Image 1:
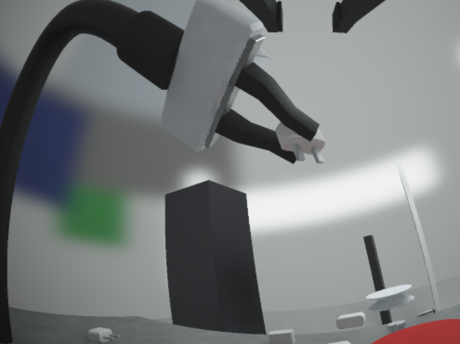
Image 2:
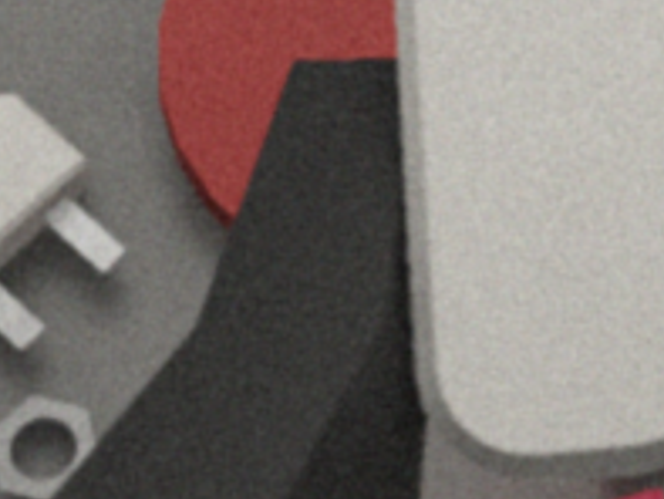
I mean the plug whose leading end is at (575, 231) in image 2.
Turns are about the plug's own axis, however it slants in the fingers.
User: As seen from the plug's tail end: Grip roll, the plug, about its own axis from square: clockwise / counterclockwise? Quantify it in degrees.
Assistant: counterclockwise, 3°
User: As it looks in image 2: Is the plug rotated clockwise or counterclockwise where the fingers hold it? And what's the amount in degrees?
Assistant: counterclockwise, 3°
